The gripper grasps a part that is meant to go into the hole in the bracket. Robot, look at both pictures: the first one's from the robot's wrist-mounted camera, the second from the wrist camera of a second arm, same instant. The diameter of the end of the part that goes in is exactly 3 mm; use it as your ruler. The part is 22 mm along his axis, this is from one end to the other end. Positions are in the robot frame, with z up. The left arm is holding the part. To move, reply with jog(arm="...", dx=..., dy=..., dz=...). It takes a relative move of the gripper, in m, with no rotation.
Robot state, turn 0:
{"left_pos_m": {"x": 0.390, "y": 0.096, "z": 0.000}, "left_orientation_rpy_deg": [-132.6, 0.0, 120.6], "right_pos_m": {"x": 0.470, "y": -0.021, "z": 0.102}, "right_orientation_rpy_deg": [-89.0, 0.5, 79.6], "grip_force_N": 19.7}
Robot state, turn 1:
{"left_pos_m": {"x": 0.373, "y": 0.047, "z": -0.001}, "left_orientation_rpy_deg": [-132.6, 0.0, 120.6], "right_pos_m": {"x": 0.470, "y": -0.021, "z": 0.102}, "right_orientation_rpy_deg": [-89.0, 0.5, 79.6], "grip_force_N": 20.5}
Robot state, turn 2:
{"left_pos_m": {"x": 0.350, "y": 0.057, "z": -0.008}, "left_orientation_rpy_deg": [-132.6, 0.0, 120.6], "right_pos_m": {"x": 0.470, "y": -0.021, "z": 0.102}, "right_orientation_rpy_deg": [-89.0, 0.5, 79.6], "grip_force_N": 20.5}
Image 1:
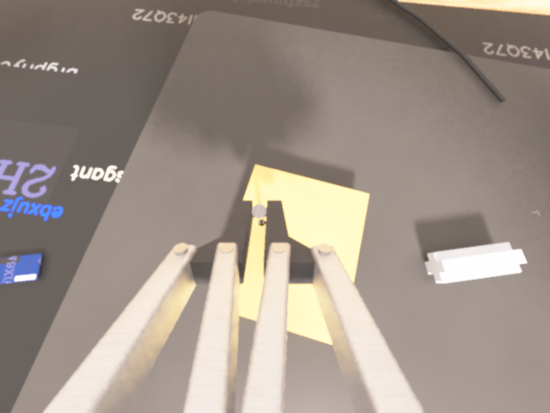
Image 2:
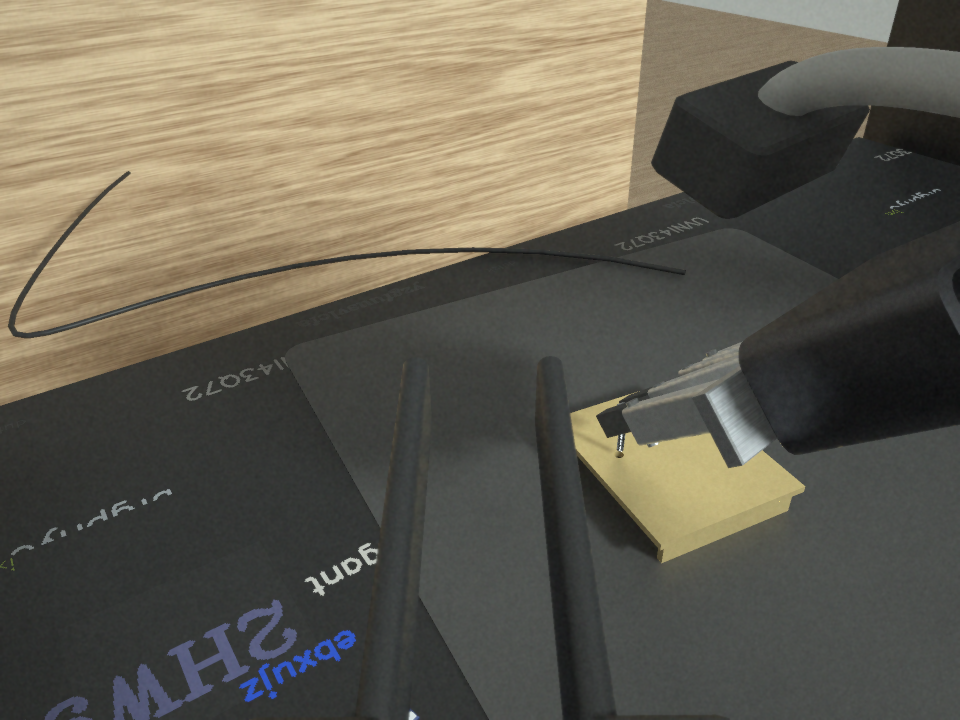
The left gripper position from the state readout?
{"x": 0.350, "y": 0.057, "z": -0.008}

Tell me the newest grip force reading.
20.5 N

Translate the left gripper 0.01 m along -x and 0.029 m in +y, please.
jog(arm="left", dx=-0.010, dy=0.029, dz=0.000)

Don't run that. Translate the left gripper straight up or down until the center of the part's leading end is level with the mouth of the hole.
jog(arm="left", dx=0.000, dy=0.000, dz=-0.003)
